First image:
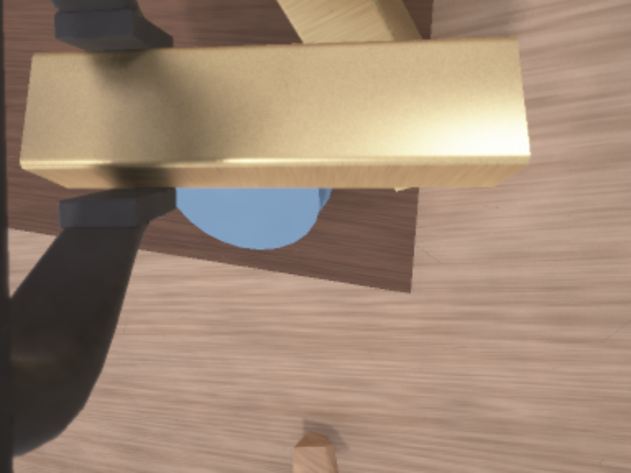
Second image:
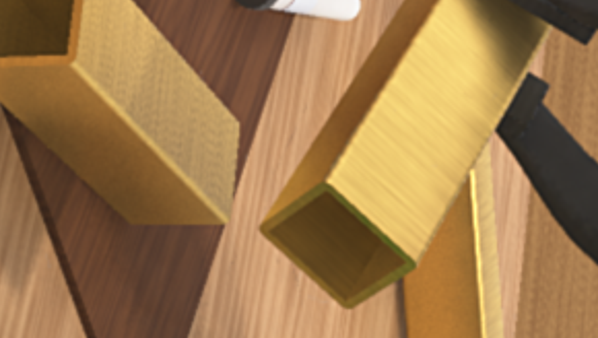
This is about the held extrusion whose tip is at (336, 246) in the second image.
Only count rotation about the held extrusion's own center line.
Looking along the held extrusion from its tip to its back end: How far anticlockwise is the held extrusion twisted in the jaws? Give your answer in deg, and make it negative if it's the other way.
-15
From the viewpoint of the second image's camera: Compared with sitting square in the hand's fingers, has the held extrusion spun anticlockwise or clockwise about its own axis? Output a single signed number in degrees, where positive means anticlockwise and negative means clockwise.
-15
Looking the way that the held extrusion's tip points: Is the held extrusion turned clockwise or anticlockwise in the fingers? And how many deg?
anticlockwise, 15 deg
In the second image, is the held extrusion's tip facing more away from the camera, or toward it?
toward
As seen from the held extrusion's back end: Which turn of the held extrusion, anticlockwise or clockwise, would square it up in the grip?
clockwise
